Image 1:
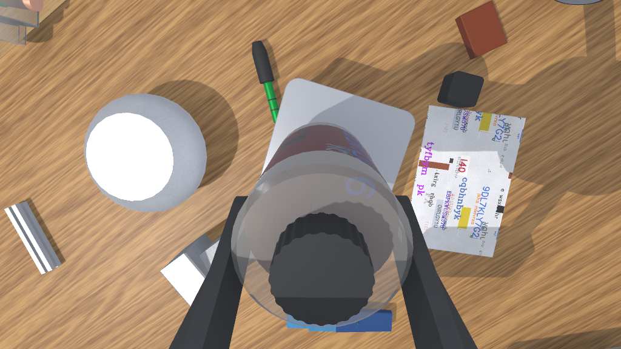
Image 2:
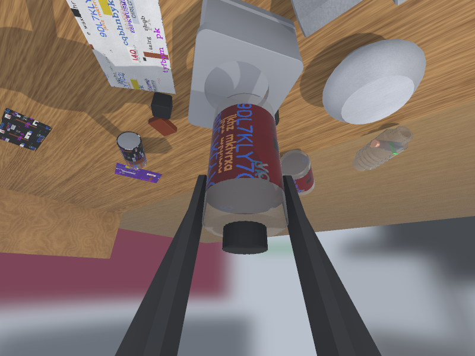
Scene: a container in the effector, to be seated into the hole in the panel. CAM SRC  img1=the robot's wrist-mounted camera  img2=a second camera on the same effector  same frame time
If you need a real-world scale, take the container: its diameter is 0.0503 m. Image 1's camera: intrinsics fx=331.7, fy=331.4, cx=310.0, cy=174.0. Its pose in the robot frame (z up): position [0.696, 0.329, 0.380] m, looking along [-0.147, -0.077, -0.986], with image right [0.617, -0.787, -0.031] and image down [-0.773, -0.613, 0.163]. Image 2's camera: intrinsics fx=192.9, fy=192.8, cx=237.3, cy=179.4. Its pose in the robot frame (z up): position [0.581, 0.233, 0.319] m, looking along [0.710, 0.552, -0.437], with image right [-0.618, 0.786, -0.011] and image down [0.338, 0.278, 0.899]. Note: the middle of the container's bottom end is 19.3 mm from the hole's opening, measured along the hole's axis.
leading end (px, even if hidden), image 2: [244, 118]
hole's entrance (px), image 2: [236, 92]
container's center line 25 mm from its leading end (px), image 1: [320, 181]
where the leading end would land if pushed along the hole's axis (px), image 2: [244, 102]
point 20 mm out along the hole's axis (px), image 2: [236, 110]

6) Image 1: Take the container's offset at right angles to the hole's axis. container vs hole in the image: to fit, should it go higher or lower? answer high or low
low

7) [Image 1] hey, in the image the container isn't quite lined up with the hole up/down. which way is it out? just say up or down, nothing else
up
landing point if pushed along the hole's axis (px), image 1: [320, 163]
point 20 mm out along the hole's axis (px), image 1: [332, 185]
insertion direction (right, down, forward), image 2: [0.01, -0.90, 0.44]
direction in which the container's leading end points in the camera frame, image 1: [0.03, -0.27, 0.96]
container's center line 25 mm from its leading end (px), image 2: [244, 140]

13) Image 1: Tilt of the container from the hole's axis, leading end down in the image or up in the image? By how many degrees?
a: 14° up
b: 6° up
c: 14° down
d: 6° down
b

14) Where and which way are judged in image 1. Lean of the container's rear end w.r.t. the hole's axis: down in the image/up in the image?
down
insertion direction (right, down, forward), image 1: [0.03, -0.16, 0.99]
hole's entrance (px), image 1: [331, 179]
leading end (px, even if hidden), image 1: [320, 167]
